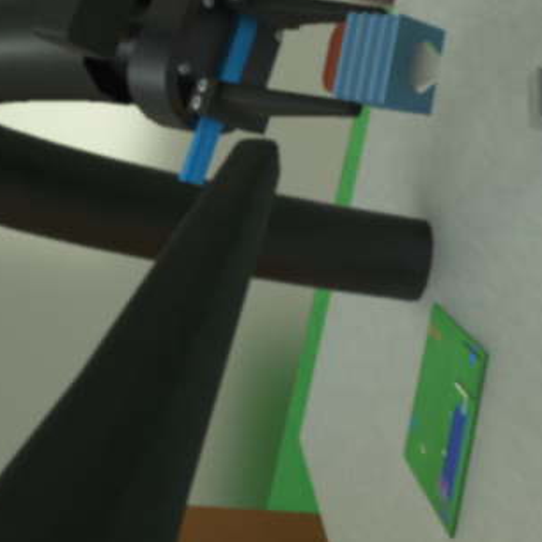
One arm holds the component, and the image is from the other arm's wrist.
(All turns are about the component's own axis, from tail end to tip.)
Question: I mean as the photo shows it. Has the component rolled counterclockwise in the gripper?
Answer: Yes
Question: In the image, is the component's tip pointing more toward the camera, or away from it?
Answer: Toward
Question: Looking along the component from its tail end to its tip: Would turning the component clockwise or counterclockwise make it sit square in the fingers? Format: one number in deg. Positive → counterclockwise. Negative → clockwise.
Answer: 8
